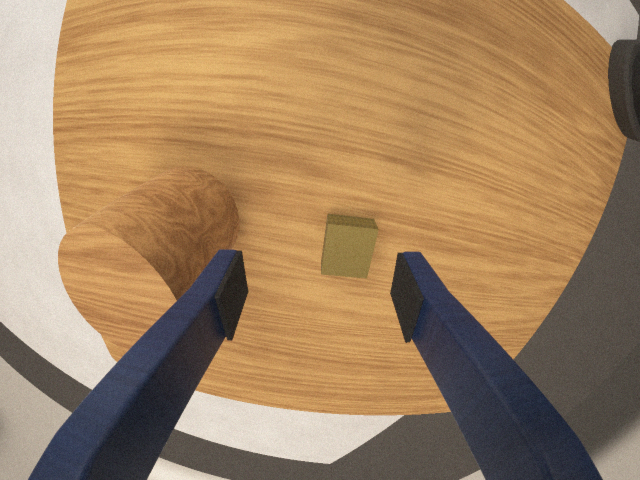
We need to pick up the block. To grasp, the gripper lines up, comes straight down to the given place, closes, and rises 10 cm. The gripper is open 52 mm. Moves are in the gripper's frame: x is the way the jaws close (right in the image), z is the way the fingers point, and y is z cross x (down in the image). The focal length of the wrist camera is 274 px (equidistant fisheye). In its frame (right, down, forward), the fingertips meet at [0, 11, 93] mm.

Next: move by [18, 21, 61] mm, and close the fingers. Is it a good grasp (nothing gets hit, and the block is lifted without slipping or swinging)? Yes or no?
Yes

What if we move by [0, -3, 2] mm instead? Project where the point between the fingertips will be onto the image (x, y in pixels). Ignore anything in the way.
[319, 263]

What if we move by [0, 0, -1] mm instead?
[318, 274]
